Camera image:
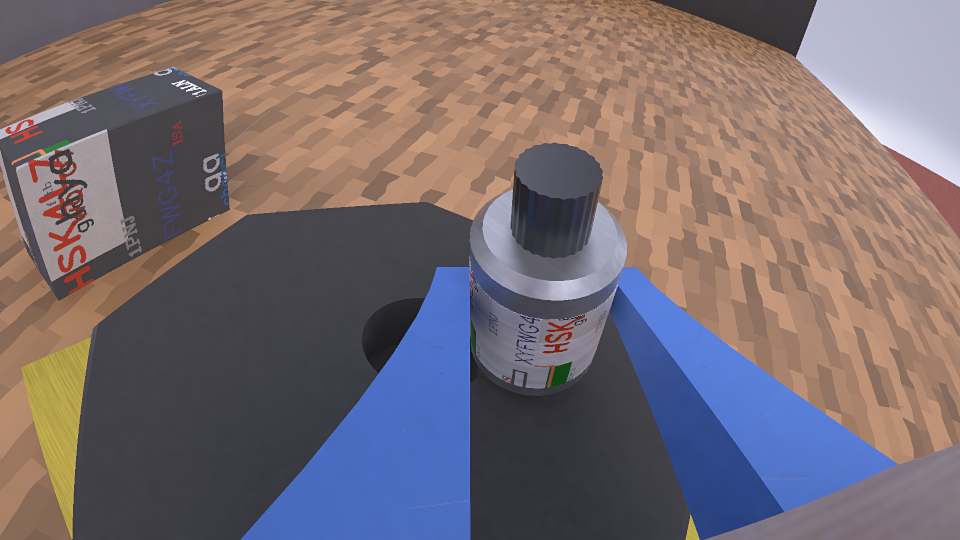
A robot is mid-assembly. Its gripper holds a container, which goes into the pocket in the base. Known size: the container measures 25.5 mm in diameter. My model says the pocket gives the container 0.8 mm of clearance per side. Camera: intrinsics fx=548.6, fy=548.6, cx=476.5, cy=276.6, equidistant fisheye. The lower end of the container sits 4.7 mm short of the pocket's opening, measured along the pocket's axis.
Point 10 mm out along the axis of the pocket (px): [432, 307]
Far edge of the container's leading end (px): [538, 304]
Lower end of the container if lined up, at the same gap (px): [429, 326]

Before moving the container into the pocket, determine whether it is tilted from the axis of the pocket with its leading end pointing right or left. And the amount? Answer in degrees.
Right, 7°

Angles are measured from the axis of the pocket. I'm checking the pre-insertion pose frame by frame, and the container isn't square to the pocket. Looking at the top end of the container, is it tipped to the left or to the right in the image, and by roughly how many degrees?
To the left, about 7°
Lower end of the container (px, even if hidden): [532, 345]

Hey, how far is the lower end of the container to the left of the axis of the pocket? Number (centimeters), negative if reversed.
-2.14

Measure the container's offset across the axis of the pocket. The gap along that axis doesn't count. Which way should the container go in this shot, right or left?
It should go left.
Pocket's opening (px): [426, 341]
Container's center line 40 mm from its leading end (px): [554, 201]
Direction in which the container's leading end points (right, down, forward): [-0.01, 0.64, 0.77]
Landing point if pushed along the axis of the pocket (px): [526, 360]

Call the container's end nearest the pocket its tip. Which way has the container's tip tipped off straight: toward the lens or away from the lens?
Away from the lens, by 13°.

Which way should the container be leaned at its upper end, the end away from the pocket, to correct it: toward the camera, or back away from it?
Back away from it
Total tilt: 15°
